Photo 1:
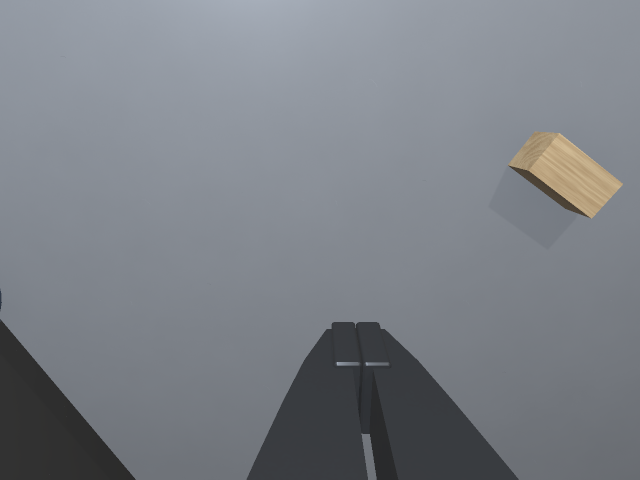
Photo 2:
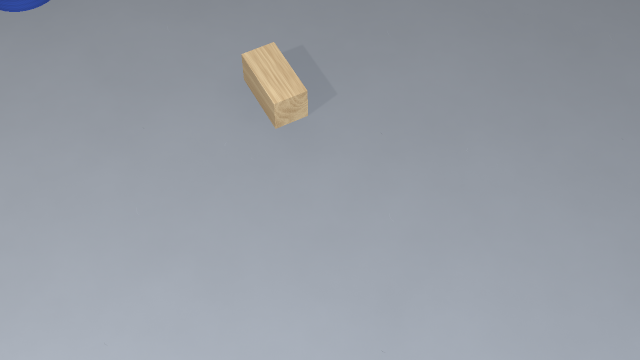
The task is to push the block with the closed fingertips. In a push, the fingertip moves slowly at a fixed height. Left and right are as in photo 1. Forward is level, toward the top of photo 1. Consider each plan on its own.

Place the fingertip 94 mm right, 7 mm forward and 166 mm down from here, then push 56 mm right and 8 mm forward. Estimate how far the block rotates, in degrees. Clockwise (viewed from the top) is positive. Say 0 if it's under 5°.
-25

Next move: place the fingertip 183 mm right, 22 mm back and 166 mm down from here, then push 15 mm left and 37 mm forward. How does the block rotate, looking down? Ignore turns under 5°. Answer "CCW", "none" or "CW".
CCW

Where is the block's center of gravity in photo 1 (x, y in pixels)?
[562, 174]

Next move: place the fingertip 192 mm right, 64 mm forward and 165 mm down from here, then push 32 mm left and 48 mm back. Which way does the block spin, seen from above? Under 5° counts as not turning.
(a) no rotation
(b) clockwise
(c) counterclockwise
b

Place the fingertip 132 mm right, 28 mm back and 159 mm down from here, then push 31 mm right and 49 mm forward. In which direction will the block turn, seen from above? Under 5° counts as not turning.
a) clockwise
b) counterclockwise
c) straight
b

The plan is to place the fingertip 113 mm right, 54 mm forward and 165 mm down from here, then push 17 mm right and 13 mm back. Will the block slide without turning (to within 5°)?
Yes

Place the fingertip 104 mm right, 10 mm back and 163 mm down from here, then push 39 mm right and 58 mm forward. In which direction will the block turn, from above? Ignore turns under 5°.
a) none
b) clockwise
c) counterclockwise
b

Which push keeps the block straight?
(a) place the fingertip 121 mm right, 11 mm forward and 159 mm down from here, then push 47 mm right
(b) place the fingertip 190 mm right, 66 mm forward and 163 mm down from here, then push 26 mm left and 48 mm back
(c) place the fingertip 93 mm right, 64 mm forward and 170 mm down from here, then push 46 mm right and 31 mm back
(c)
